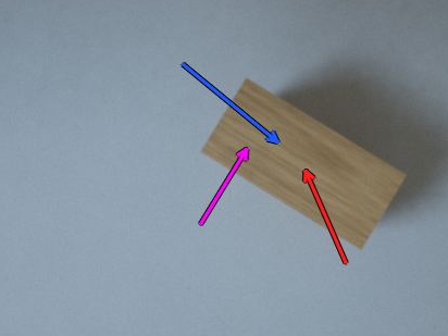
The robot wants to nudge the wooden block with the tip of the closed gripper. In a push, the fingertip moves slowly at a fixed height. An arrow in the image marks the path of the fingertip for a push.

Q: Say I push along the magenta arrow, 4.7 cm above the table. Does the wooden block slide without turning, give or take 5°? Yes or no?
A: No
